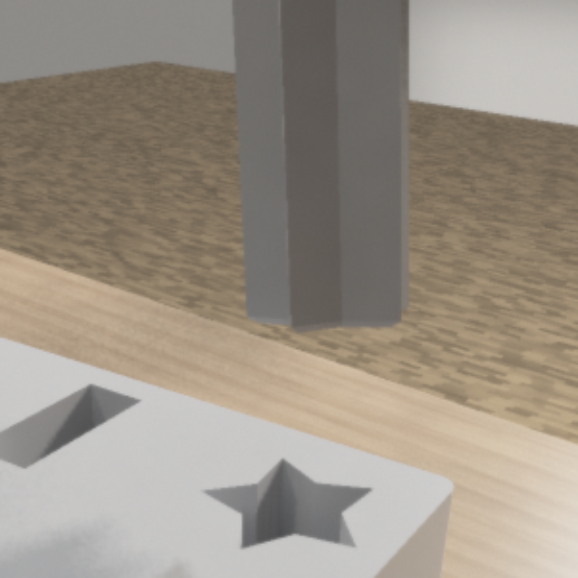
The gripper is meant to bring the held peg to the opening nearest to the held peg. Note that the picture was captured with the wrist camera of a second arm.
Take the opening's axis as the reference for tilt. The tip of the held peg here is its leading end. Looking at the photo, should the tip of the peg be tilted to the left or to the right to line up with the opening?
To the left.
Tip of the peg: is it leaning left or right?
Right.
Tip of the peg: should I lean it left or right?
Left.
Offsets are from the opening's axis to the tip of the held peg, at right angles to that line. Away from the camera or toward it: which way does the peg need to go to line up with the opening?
toward
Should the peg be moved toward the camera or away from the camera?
toward the camera
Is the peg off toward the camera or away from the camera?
away from the camera
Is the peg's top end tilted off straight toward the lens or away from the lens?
Away from the lens, 14 degrees.
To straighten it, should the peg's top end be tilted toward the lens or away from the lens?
Toward the lens, 14 degrees.
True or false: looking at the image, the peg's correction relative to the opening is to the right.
False
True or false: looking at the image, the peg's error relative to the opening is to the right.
True
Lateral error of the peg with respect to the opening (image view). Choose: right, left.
Right
